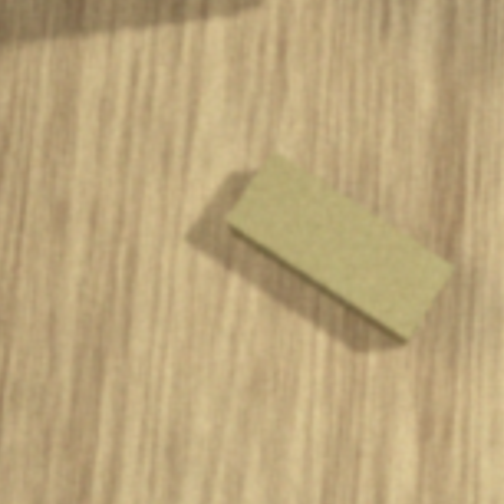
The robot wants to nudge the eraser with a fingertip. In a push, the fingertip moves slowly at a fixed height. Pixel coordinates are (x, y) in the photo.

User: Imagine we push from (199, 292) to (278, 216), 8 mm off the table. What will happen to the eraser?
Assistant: It slides, and turns clockwise by about 25° (seen from above).
